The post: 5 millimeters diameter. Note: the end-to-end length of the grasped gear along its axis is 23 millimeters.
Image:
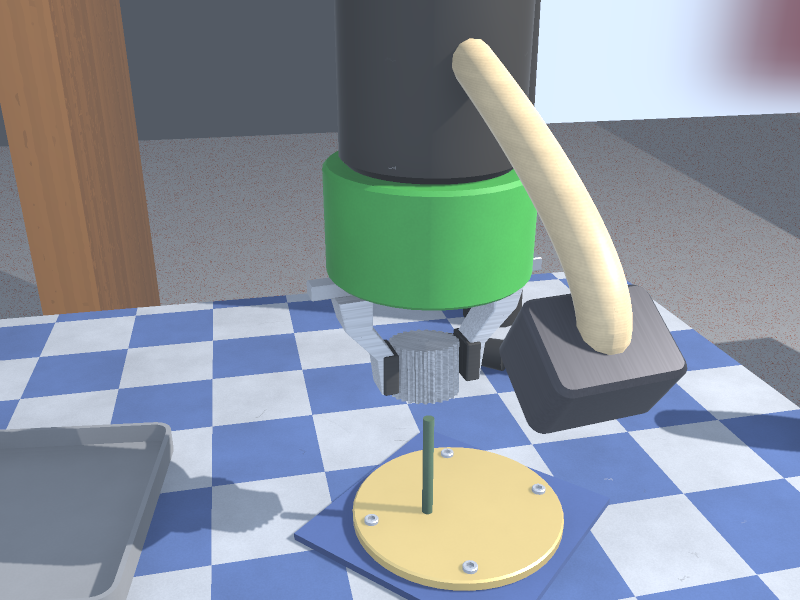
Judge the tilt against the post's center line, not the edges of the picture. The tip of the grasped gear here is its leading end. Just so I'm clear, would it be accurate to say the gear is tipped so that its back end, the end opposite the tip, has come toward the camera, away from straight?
No
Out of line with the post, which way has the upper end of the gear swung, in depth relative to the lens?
Away from the lens
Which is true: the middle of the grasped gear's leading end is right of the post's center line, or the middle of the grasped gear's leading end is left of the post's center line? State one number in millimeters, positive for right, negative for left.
-2
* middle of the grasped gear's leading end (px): [424, 390]
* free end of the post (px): [428, 418]
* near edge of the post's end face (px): [428, 421]
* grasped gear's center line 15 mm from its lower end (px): [423, 358]
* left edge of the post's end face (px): [423, 418]
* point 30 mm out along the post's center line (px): [429, 358]
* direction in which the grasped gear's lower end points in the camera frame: [0.02, 0.96, 0.27]
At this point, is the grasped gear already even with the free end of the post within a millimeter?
no
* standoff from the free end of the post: 14 mm
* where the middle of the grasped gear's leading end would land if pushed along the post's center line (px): [423, 417]
